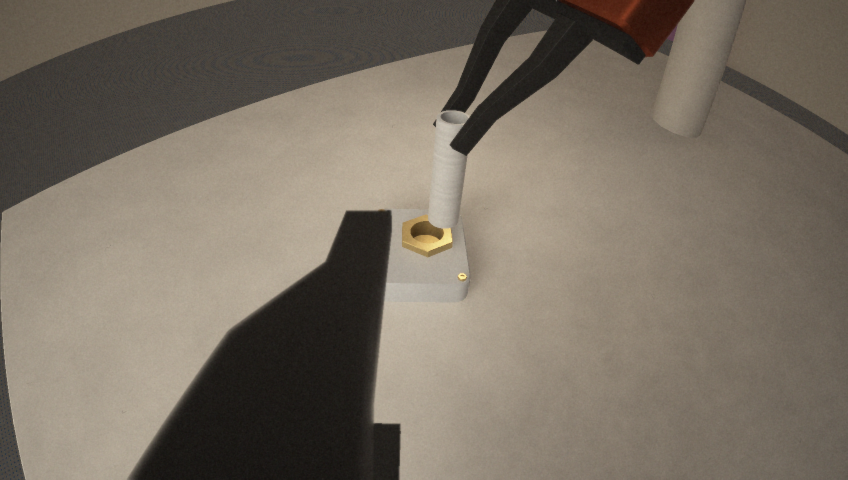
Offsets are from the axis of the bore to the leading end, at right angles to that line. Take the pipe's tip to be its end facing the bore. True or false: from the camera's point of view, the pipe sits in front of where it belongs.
False

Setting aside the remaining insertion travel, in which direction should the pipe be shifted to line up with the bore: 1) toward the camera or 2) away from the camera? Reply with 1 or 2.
1

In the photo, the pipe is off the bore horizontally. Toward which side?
The right side

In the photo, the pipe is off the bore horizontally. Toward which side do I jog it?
The left side

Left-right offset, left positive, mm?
-9.0 mm
